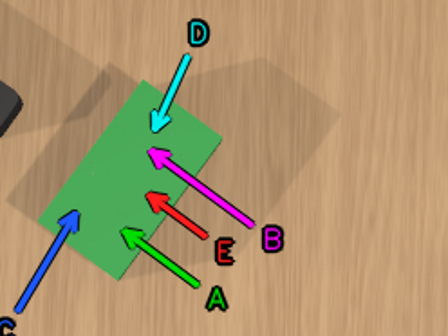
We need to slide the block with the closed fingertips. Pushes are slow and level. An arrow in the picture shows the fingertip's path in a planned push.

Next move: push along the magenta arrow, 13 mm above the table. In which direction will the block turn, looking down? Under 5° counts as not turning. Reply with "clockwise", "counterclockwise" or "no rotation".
counterclockwise
